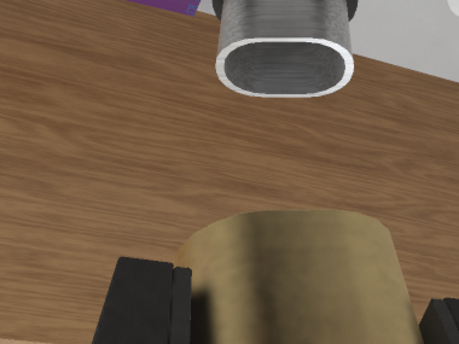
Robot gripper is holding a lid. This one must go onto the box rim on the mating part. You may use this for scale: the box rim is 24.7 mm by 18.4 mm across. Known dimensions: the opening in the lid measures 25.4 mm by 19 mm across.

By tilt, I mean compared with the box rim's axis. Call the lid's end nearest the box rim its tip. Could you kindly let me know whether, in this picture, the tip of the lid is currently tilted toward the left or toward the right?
The tip is tilted toward the left.
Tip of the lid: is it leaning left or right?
Left.
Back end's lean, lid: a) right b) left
a
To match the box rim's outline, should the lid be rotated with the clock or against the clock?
against
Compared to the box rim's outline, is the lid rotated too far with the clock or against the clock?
with
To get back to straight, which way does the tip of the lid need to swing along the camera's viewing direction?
Toward the camera
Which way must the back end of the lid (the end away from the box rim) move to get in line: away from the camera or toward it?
Away from the camera
